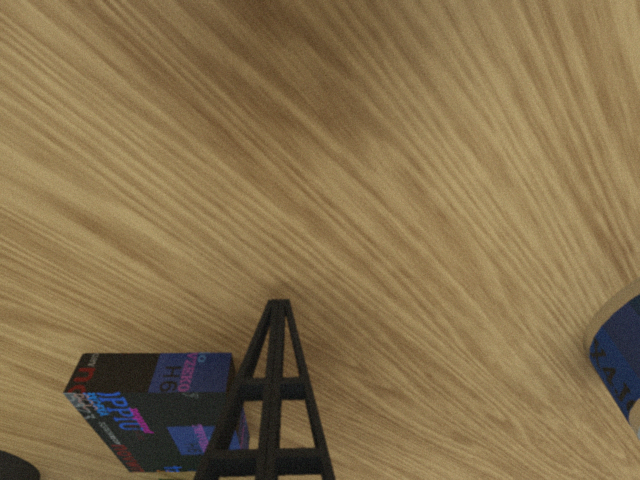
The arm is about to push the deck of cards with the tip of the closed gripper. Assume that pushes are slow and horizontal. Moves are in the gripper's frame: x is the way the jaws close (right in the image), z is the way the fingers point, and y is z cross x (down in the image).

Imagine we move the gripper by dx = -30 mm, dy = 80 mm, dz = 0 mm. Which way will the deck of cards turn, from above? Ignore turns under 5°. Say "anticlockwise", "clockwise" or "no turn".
no turn
